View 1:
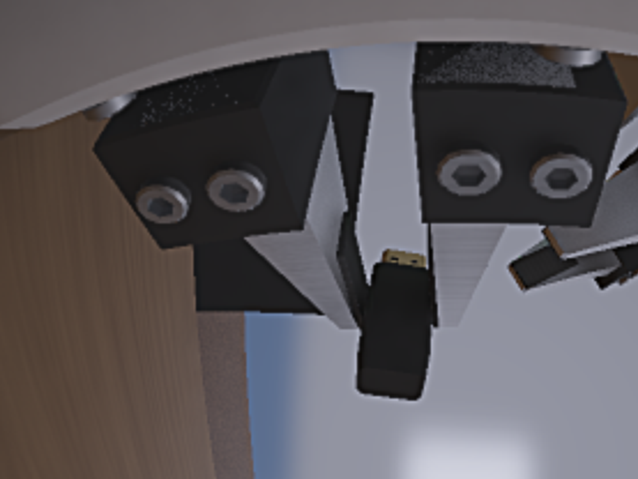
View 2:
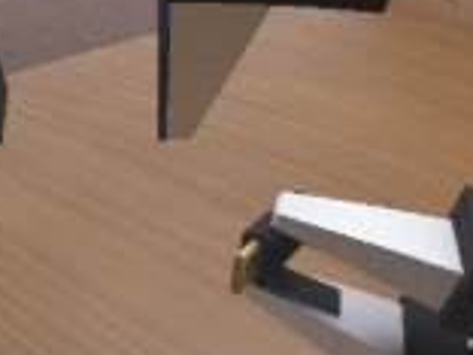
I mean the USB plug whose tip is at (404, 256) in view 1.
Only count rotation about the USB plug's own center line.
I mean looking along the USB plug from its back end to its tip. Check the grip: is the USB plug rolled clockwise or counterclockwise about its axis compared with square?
Clockwise
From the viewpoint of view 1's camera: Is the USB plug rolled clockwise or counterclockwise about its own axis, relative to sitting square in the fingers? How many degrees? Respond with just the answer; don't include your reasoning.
Clockwise, 13°
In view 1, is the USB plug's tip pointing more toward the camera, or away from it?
Away
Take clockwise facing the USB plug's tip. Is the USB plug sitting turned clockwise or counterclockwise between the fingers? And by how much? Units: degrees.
Counterclockwise, 13°
